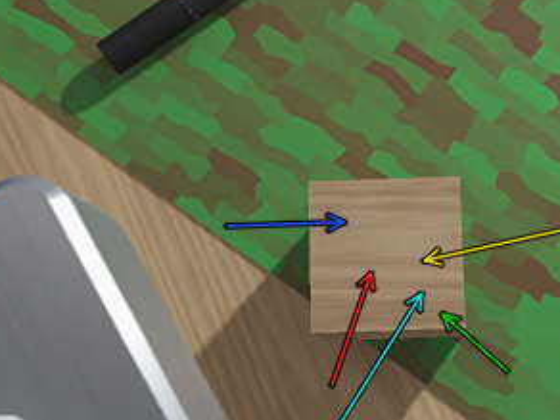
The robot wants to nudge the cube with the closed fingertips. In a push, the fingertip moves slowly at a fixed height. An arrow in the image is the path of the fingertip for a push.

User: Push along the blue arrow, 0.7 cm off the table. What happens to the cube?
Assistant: It slides, and turns clockwise by about 15° (seen from above).
